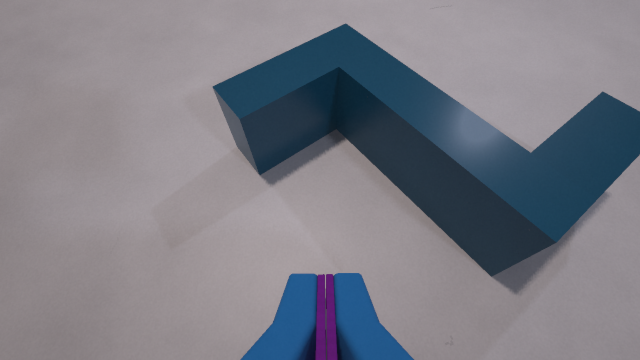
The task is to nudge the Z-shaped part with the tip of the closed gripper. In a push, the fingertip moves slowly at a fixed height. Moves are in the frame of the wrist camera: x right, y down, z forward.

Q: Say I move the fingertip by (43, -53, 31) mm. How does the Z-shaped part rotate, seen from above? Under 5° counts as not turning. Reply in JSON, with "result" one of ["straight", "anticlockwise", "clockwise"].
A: {"result": "anticlockwise"}

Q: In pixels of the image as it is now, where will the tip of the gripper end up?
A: (437, 120)

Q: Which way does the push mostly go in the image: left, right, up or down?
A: up

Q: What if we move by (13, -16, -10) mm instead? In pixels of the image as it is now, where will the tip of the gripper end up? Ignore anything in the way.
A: (380, 240)

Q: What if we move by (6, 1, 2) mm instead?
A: (346, 292)
